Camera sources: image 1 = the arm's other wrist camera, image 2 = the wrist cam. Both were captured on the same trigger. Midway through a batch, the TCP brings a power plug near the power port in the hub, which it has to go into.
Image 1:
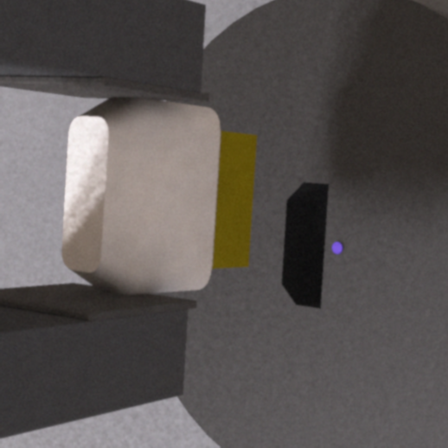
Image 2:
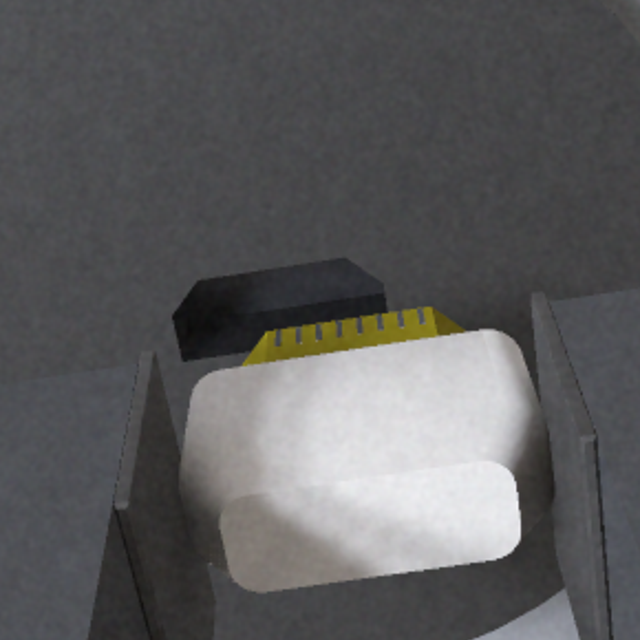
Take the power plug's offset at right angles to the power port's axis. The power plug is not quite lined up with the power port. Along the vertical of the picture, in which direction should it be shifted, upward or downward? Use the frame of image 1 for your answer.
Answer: Downward
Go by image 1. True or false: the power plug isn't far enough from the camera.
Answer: False
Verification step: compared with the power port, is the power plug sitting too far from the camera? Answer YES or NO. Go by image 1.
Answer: YES
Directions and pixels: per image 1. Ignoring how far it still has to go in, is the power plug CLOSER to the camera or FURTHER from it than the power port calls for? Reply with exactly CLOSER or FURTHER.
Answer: FURTHER
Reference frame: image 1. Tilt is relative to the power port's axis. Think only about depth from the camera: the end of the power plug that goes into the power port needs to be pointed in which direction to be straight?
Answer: Away from the camera
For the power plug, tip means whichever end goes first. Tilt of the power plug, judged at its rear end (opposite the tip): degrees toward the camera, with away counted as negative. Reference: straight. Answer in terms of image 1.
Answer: -3°
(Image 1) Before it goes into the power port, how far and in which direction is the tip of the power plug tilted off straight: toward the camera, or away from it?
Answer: 3° toward the camera
